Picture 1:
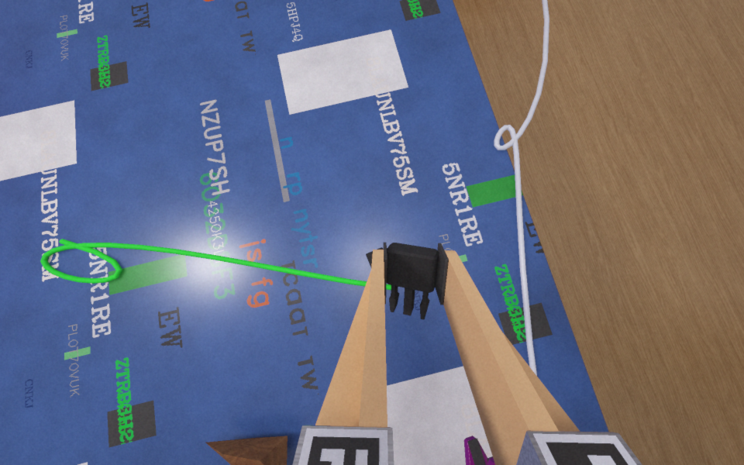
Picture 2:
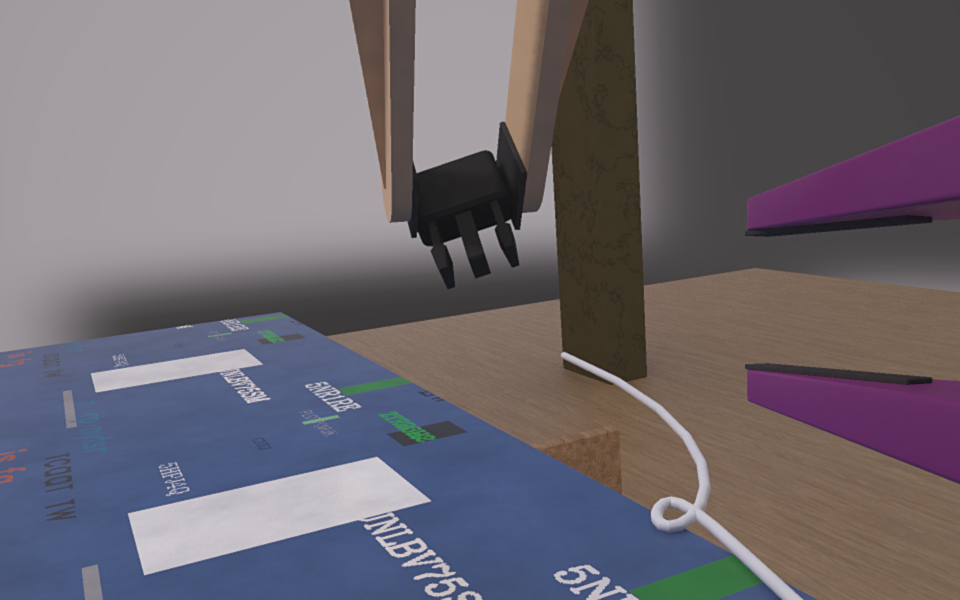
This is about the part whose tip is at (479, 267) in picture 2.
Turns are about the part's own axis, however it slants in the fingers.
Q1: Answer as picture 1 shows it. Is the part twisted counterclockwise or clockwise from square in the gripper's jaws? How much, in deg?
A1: Clockwise, 19°

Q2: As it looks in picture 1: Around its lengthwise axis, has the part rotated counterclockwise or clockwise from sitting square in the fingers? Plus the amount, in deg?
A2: Clockwise, 19°

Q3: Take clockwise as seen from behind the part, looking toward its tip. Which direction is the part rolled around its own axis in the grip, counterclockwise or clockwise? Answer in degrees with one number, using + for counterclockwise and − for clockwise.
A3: -19

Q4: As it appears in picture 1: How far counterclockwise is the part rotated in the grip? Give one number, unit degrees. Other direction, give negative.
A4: -19
